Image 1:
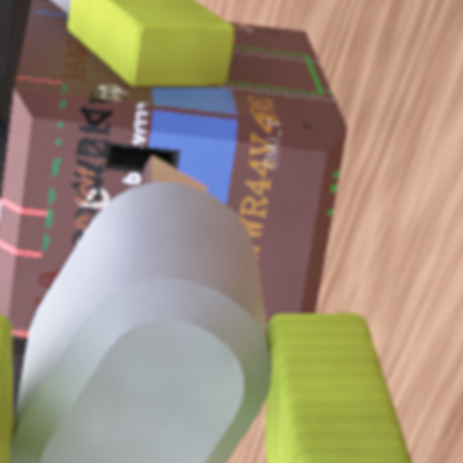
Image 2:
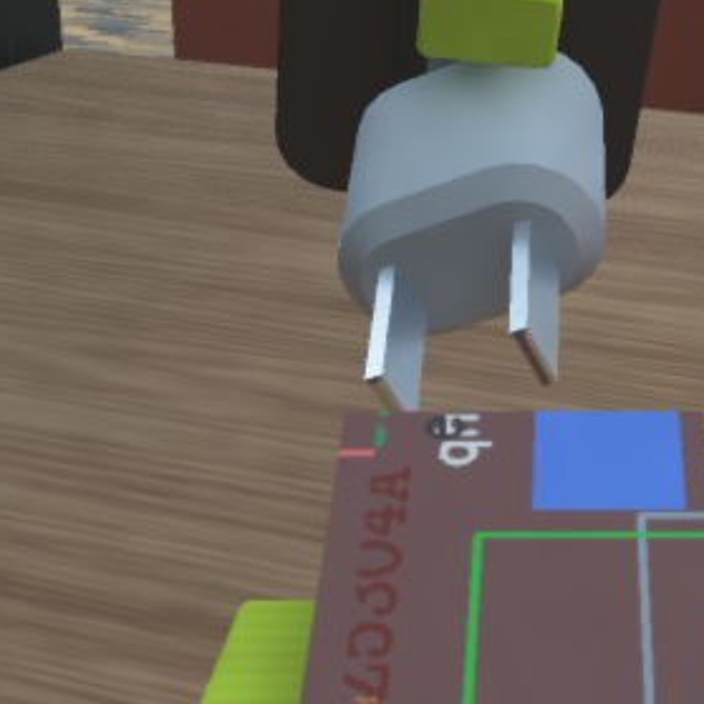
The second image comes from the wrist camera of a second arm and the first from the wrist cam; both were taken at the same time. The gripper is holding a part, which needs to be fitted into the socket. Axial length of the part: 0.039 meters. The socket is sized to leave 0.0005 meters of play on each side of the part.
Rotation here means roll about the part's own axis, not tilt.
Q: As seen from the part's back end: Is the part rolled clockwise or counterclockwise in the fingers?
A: Clockwise
